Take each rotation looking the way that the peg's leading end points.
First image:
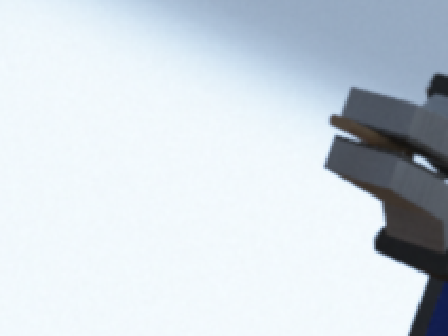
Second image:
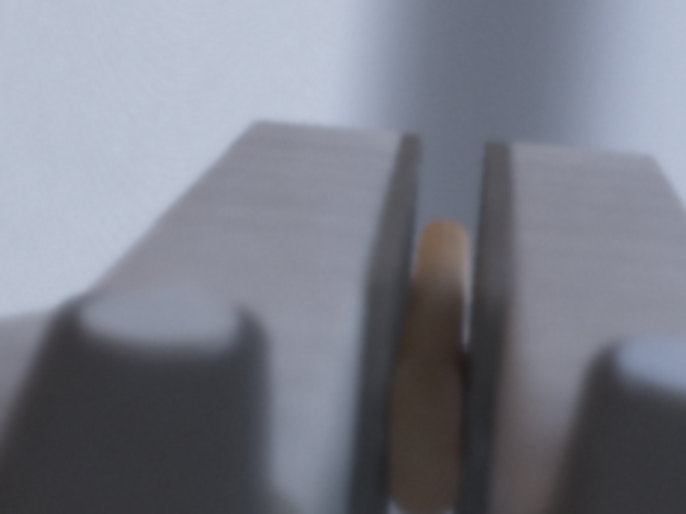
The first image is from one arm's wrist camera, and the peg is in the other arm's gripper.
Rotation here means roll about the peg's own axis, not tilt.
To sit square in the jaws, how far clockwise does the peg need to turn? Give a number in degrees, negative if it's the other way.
4
